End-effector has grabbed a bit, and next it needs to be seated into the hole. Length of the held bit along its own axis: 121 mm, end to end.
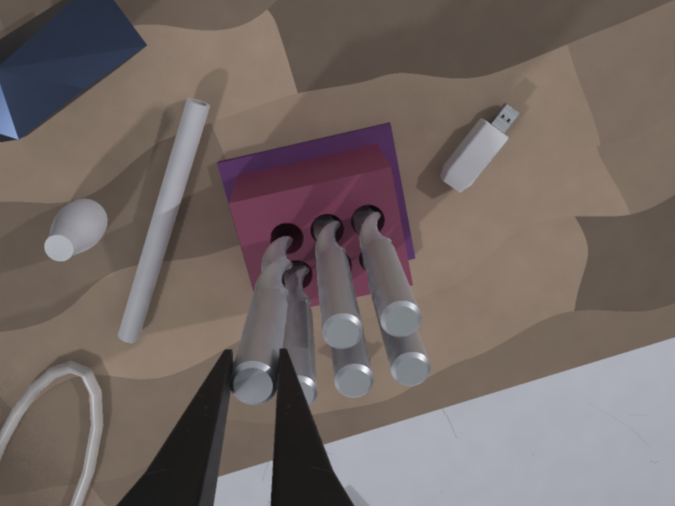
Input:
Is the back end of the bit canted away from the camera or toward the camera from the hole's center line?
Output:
Toward
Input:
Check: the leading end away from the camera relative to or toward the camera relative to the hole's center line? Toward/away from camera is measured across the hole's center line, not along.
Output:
Away
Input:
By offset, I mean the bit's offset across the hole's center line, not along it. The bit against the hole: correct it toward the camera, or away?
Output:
toward the camera
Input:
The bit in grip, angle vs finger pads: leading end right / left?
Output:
Right
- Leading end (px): (280, 245)
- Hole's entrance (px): (286, 238)
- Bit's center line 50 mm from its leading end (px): (272, 286)
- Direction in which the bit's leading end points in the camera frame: [0.02, -0.25, 0.97]
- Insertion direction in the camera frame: [-0.02, -0.34, 0.94]
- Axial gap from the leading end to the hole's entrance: 3 mm
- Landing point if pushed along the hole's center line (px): (280, 243)
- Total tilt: 5 degrees
